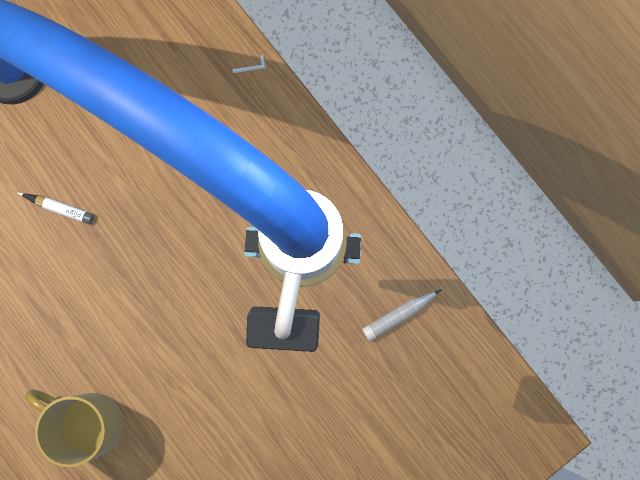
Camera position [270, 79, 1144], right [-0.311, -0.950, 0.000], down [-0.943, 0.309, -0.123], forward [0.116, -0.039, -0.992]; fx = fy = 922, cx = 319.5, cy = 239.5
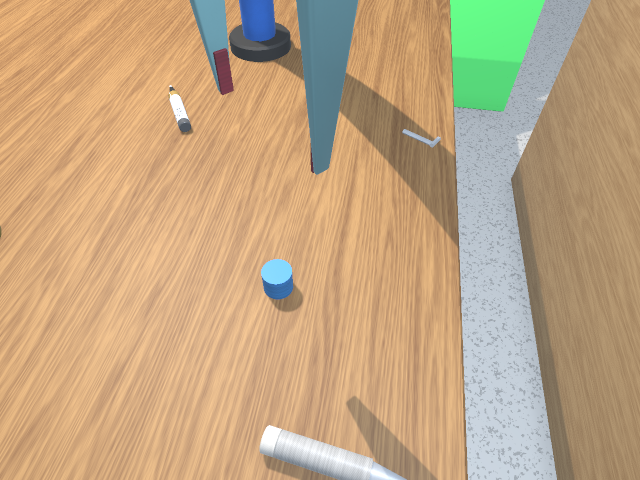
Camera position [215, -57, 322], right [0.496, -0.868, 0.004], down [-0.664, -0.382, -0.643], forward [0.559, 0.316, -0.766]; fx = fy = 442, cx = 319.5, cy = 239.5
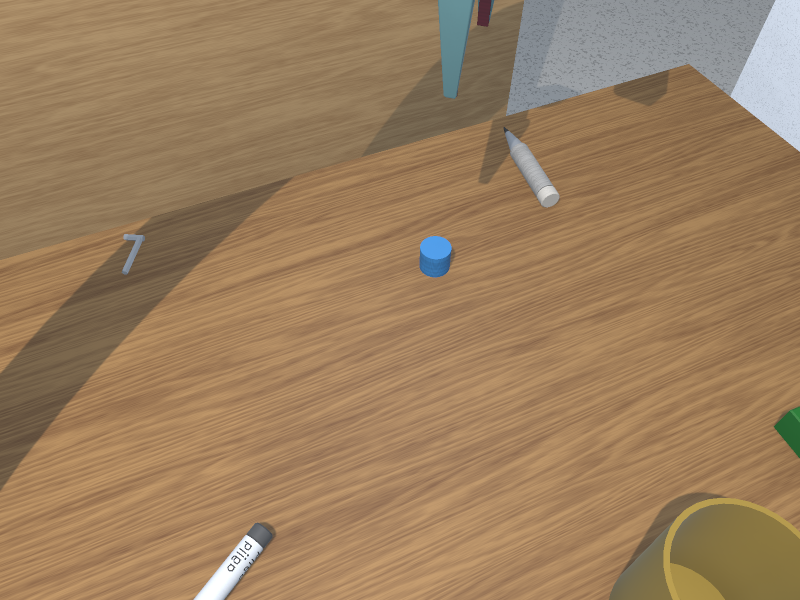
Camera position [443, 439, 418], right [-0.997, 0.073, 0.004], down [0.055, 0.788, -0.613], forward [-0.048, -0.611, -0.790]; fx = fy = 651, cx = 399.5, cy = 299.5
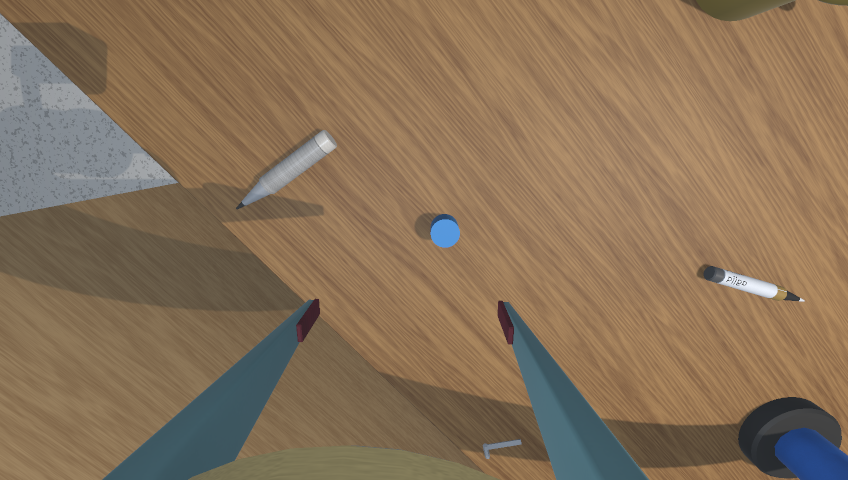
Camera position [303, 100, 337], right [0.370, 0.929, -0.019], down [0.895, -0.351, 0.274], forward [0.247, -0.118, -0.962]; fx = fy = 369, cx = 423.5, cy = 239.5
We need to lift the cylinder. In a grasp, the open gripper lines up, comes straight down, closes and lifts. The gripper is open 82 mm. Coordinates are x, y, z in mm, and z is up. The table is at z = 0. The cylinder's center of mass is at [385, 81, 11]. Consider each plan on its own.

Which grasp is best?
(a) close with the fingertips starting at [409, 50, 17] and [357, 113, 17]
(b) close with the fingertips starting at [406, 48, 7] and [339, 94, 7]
(a)

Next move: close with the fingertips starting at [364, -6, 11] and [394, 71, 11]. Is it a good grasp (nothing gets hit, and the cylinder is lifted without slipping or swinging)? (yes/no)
no

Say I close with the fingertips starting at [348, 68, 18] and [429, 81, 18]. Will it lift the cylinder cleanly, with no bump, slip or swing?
Yes
